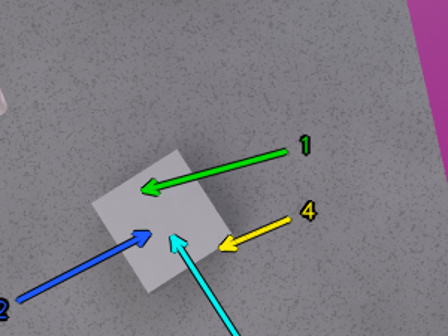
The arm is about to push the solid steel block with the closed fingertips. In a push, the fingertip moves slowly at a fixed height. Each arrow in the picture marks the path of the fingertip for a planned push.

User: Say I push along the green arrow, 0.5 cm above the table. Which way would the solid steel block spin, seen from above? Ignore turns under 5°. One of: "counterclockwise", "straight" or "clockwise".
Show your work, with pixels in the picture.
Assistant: The push goes from (285, 151) to (144, 190).
In the picture, it goes mostly left.
The center of mass is at (165, 223).
The push's line passes above the center of mass.
Pushing left, above the center of mass, turns it counterclockwise.
Answer: counterclockwise
